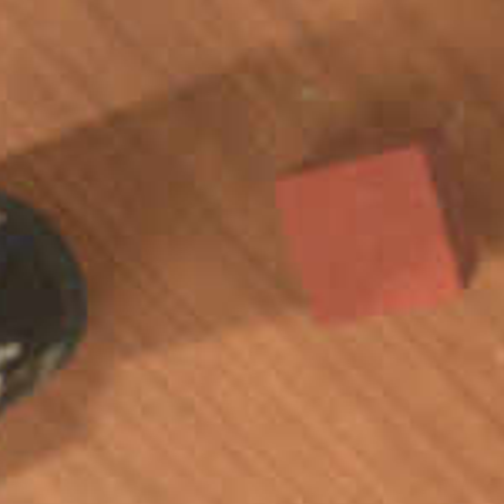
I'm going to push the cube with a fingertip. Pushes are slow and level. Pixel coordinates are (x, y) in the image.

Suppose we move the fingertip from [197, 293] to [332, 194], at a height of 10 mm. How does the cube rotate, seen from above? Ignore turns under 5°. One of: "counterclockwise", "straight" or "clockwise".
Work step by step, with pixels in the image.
In the image, it goes mostly right.
The center of mass is at [382, 225]. Projected to the push's height, it's at [387, 219].
The push's line passes above the center of mass.
Pushing right, above the center of mass, turns it clockwise.
Answer: clockwise
